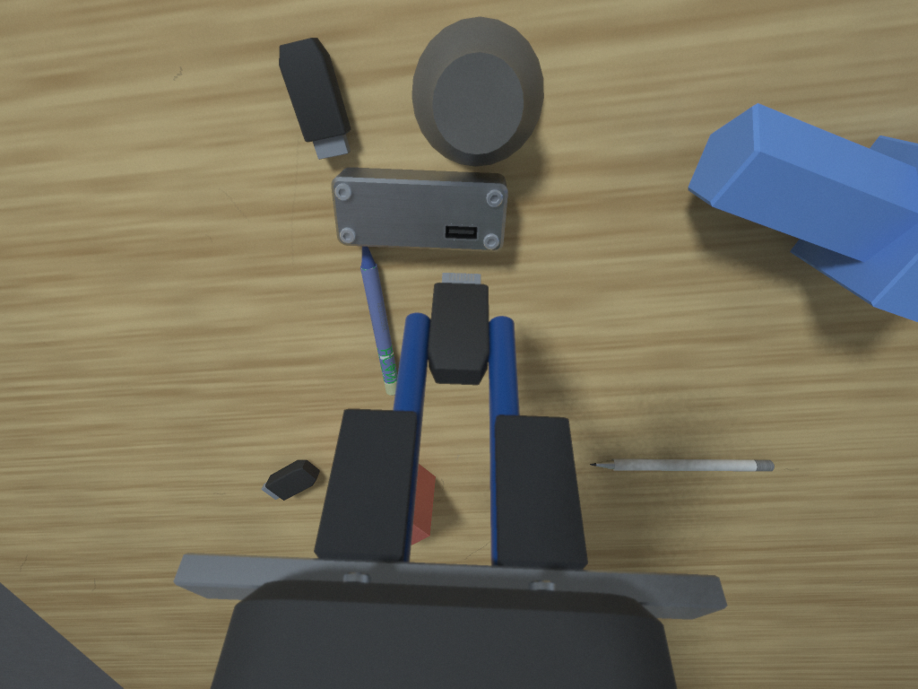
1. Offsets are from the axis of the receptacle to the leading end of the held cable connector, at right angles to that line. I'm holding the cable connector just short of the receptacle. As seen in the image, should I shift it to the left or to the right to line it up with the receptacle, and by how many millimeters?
To the left, 1.4 mm
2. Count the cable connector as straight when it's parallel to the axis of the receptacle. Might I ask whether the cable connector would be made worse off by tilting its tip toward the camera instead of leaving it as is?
Yes
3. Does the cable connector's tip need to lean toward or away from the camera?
It needs to lean away from the camera.
